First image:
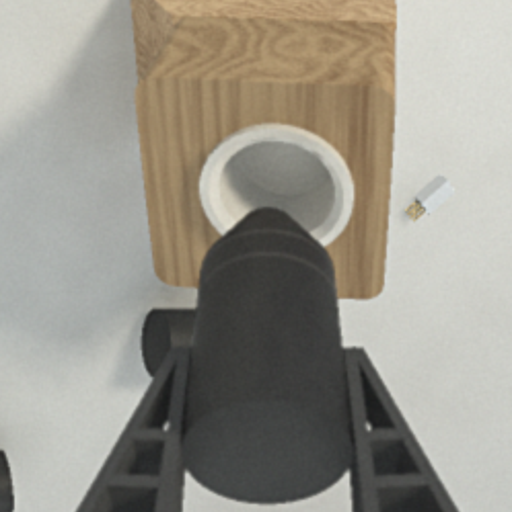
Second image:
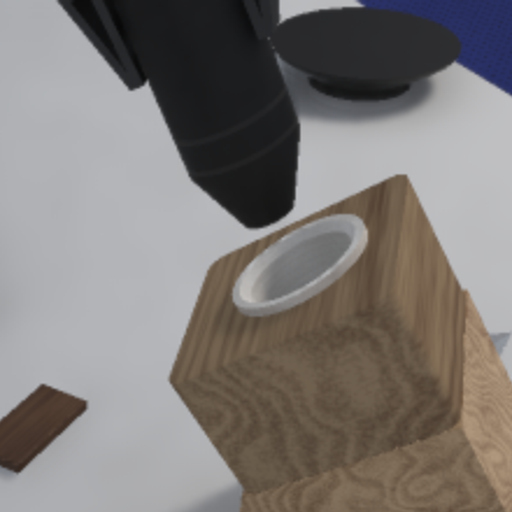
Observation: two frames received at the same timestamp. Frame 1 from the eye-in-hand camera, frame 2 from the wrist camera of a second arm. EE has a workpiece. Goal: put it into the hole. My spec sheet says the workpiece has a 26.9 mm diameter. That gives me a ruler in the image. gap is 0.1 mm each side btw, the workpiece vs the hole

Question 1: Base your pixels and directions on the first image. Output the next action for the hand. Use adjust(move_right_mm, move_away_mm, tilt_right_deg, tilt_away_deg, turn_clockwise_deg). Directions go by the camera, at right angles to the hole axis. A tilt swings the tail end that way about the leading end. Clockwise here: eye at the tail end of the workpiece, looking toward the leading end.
adjust(0.0, -0.1, -8, 2, 0)
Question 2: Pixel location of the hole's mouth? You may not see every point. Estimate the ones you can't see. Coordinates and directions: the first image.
(275, 196)
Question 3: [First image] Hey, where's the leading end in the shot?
(267, 231)
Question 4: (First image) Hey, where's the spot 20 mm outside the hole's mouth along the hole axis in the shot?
(263, 248)
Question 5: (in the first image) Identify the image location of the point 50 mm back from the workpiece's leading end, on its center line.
(267, 403)
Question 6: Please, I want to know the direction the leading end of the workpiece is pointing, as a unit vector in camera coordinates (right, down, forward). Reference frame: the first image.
[0.00, -0.42, 0.91]
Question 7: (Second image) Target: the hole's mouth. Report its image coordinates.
(296, 260)
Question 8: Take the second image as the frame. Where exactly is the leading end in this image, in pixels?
(269, 214)
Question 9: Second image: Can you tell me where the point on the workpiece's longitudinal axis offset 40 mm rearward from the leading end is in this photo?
(202, 47)
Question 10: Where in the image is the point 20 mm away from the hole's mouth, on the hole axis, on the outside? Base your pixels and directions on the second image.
(255, 190)
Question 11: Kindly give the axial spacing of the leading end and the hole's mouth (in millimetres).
13.5 mm
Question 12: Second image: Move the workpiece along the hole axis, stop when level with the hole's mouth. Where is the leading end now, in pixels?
(295, 260)
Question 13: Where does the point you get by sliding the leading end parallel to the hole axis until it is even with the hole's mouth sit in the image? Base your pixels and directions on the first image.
(275, 196)
